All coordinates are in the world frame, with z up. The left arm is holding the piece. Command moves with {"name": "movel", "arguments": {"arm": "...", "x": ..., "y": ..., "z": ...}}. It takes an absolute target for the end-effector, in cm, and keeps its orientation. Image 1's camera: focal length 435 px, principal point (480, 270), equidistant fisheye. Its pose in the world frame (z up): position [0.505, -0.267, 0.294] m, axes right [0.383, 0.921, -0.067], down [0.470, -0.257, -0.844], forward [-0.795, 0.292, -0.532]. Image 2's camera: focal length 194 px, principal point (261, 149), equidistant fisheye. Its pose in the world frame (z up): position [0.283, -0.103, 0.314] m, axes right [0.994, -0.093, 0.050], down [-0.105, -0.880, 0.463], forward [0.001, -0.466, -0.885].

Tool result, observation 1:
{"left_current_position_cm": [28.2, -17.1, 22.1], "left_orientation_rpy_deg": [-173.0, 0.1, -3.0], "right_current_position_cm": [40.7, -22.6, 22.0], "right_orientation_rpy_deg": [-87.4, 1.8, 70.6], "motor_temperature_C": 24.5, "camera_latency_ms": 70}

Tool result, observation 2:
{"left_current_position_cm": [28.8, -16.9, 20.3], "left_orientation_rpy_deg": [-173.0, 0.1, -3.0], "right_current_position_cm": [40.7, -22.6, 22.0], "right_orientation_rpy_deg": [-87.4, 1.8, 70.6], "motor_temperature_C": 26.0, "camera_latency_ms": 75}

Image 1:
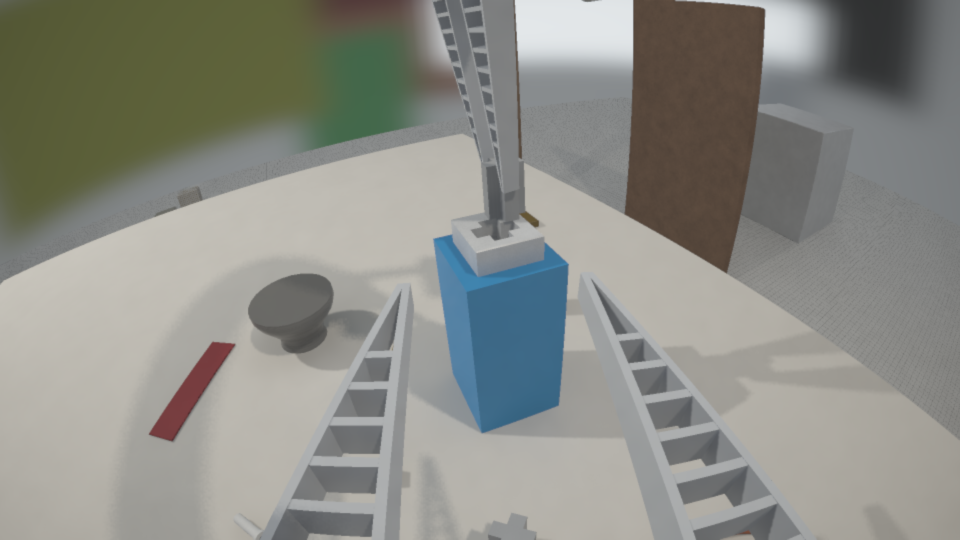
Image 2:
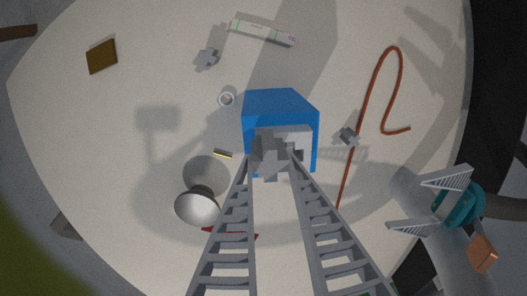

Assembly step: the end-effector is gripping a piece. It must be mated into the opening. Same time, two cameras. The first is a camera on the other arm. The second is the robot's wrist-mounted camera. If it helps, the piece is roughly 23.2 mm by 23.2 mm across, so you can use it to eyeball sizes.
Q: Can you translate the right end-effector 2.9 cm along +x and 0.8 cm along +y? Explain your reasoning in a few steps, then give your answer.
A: Now at [40.7, -22.6, 22.0]
Move by [2.9, 0.8, 0.0]
x: 40.7 + 2.9 = 43.6
y: -22.6 + 0.8 = -21.8
z: 22.0 + 0.0 = 22.0
Answer: {"name": "movel", "arguments": {"arm": "right", "x": 43.6, "y": -21.8, "z": 22.0}}

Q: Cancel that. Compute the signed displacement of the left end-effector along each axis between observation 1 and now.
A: [0.6, 0.2, -1.8]

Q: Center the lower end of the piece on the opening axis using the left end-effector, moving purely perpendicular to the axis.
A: {"name": "movel", "arguments": {"arm": "left", "x": 30.4, "y": -18.3, "z": 20.3}}
